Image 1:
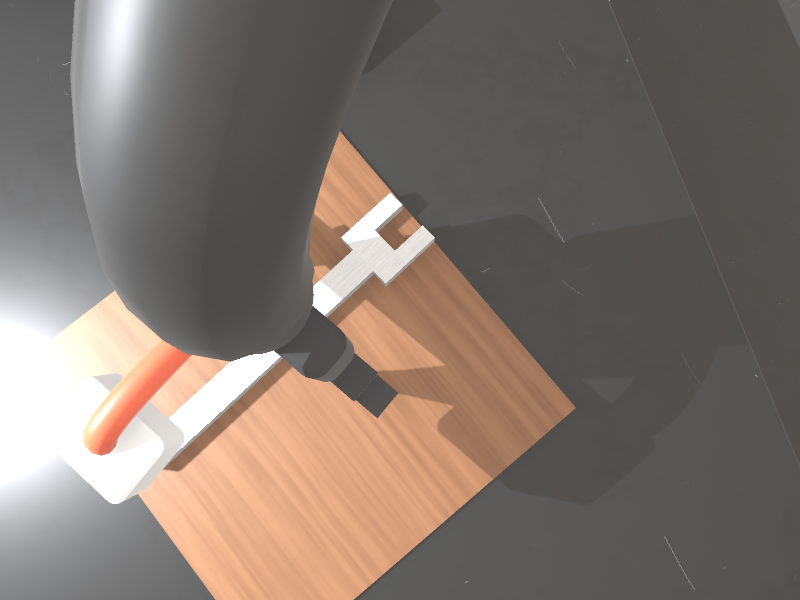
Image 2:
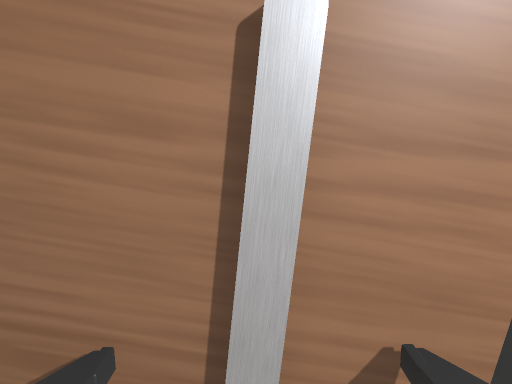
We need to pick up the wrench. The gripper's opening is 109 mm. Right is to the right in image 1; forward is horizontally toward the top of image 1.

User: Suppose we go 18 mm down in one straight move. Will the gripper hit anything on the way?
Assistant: Yes.
